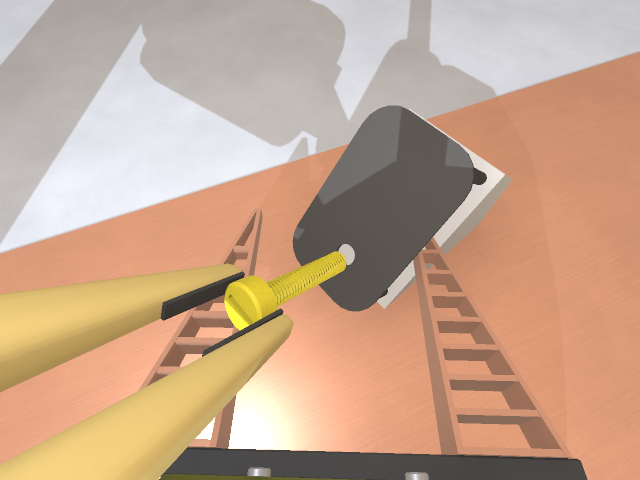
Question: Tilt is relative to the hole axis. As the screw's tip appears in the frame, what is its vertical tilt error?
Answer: Tip tilted up
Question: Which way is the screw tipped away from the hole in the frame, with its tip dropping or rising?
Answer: rising
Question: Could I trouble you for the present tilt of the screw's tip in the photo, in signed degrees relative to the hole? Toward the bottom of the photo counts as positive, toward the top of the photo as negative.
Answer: -8°
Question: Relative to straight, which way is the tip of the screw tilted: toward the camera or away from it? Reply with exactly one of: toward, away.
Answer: toward
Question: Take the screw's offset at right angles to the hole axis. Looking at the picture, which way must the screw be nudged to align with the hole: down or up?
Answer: Up
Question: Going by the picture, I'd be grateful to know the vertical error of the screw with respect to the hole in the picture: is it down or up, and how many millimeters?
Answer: Down, 2 mm
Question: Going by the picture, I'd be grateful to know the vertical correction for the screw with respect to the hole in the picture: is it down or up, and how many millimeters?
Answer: Up, 2 mm
